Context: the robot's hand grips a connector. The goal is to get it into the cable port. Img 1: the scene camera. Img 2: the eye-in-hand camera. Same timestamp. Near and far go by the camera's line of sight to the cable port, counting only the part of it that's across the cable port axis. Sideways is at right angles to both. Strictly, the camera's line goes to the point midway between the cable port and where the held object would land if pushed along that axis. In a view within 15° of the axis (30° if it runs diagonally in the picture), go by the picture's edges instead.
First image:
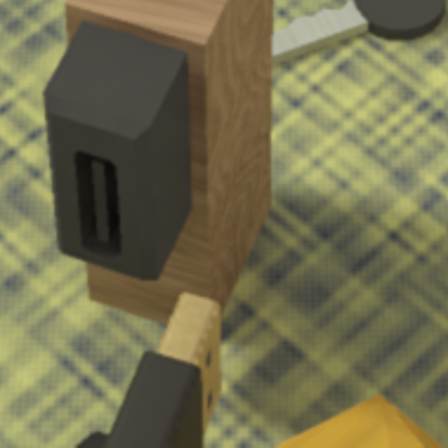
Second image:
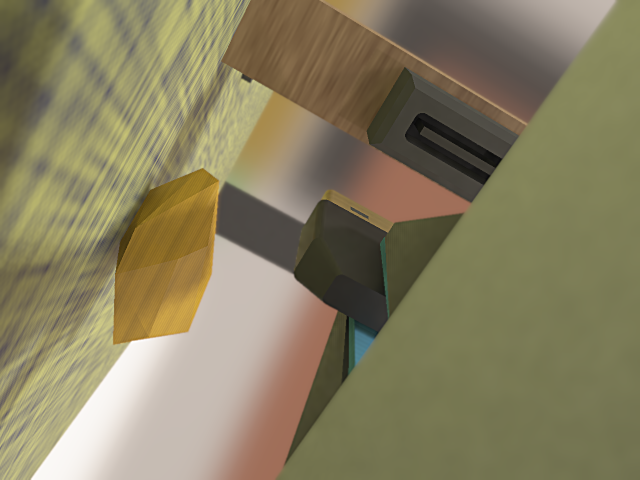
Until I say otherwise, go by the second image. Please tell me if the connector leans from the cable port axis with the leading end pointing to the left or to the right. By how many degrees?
Right, 1.6°
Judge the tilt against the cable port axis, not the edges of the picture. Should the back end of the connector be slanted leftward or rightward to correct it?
It should be slanted rightward.
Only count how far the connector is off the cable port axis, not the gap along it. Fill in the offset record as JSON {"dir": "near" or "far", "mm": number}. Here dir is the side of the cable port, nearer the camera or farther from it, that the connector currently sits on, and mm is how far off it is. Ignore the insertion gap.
{"dir": "far", "mm": 4}
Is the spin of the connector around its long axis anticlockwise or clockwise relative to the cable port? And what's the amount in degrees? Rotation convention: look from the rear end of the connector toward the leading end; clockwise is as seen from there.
0.0°
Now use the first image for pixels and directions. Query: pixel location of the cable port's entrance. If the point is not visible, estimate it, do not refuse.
[98, 206]
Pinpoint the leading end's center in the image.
[201, 343]
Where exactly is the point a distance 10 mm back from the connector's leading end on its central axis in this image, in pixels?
[179, 397]
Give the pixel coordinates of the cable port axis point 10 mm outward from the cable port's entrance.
[73, 257]
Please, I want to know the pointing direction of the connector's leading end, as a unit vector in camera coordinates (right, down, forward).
[0.31, -0.67, 0.67]
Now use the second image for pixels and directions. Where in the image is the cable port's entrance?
[462, 154]
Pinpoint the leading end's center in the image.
[374, 228]
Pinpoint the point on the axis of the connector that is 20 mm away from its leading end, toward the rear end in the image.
[378, 269]
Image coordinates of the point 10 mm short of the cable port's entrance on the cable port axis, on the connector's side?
[471, 166]
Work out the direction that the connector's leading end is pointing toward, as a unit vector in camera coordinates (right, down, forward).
[0.04, -0.40, 0.92]
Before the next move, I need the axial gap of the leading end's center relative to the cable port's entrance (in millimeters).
11 mm
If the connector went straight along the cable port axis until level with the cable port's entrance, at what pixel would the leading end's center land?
[372, 211]
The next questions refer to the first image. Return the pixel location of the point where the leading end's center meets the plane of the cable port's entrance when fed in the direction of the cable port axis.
[227, 285]
